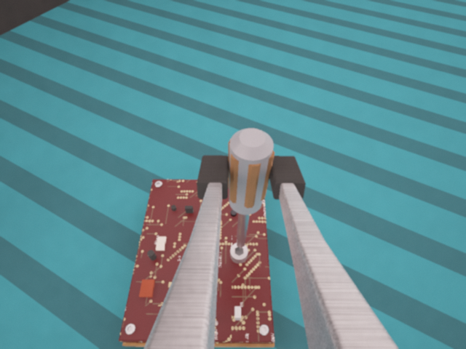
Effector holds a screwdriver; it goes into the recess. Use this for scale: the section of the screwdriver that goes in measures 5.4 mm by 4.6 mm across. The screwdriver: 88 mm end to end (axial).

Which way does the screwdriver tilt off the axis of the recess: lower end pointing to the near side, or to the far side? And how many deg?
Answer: near side, 1°
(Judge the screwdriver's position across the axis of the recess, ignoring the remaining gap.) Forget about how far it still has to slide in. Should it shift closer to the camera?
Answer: Yes
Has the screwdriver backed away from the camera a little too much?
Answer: Yes
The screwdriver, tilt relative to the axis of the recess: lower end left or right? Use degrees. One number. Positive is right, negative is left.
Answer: -1
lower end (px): [240, 244]
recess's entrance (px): [239, 250]
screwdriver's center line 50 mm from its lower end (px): [245, 198]
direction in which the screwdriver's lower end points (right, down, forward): [-0.02, 0.60, 0.80]
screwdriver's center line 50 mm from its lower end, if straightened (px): [243, 200]
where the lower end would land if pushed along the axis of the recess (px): [240, 249]
